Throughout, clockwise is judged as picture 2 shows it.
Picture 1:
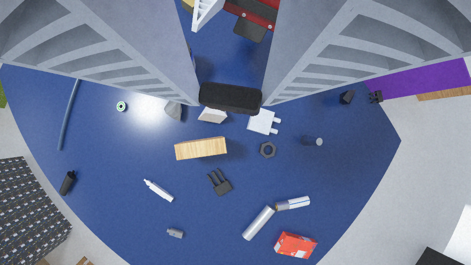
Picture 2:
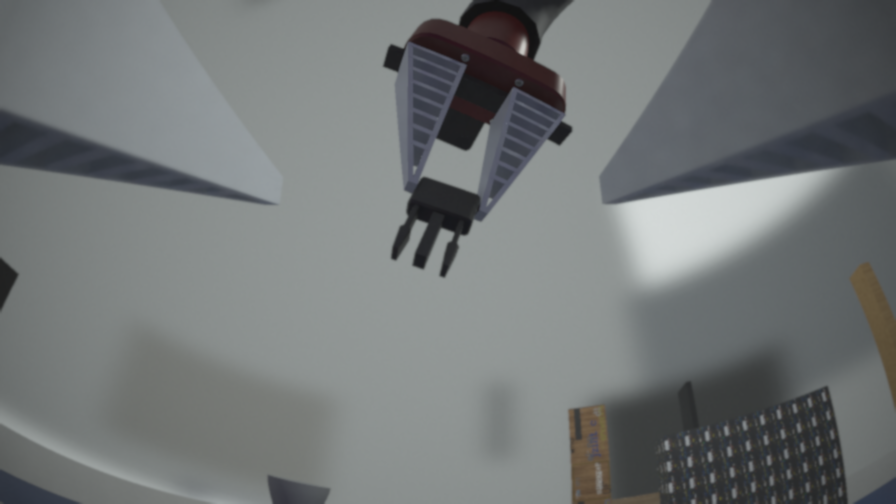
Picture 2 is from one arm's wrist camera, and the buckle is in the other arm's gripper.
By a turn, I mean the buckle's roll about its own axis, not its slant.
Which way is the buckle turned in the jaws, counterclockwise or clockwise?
counterclockwise
